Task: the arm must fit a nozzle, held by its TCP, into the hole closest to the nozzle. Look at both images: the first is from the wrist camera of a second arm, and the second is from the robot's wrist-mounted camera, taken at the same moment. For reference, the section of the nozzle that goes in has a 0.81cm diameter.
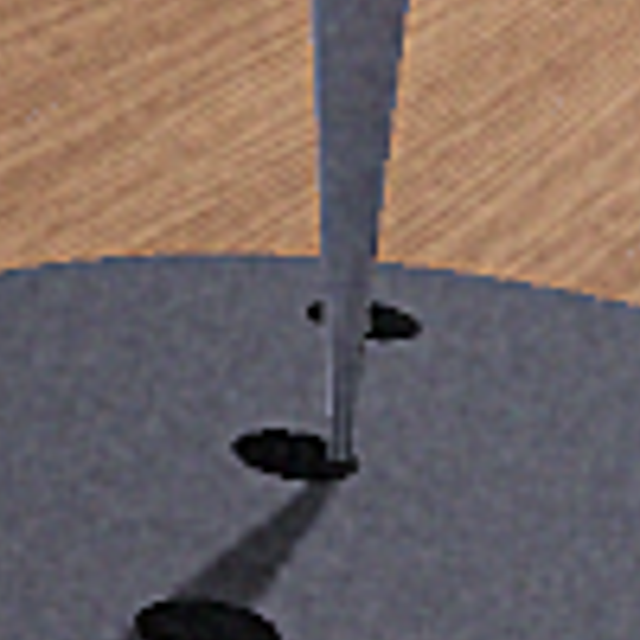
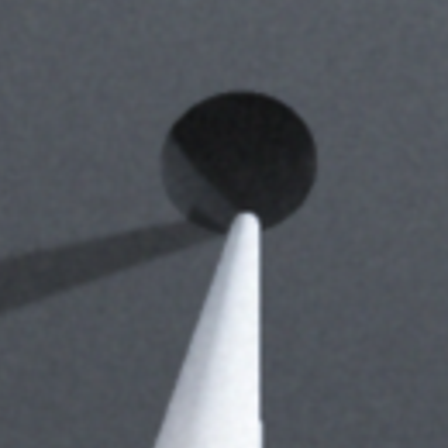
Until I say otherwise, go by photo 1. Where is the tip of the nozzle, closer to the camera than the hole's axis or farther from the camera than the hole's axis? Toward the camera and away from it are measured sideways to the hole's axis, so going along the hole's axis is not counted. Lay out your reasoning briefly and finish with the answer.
Photo 1: tip at (340, 455), hole at (296, 455)
Photo 2: tip at (245, 225), hole at (238, 163)
Let g be the gap along the axis, d the offset away from photo 1's camera, and s the offset to the right in photo 1
s ≈ 3.4 mm
In photo 1 it looks 0.5 mm out along the axis: 0.93 g + 0.37 d = 0.5
In photo 2 it looks -0.2 mm across the axis (right is positive): 0.92 d + 0.39 s = -0.2
Solving: g = 1.2 mm, d = -1.7 mm
So: Closer
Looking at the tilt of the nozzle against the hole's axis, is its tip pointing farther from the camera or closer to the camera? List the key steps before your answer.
If it were straight, the nozzle would be seen about 68° from end-on
It's seen about 62° from end-on
Its tail end leans 68 - 62 = 6° closer to the camera, so its tip points farther from the camera
So: Farther
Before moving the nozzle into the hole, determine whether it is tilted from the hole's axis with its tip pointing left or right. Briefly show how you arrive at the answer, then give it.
Tip at (340, 455)
30 mm back along its center line: (355, 102)
If it were straight, that would be at (398, 93)
The difference has a component of 41.5 px left
At about 13.25 px/mm, that's 41.5 / 13.25 = 3.1 mm
Its tail end leans asin(3.1 / 30) = 6° that way, so its tip points right
So: Right
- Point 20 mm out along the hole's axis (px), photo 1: (333, 218)
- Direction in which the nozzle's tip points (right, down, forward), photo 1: [-0.04, 0.91, 0.41]
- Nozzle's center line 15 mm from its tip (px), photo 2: (226, 338)
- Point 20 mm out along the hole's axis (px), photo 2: (262, 323)
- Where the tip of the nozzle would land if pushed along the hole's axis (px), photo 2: (244, 216)
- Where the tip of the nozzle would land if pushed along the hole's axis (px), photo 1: (337, 469)
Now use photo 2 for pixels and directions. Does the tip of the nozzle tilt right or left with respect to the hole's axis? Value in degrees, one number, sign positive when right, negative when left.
8
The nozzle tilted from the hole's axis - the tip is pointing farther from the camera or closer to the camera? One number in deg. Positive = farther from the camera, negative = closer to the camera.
3
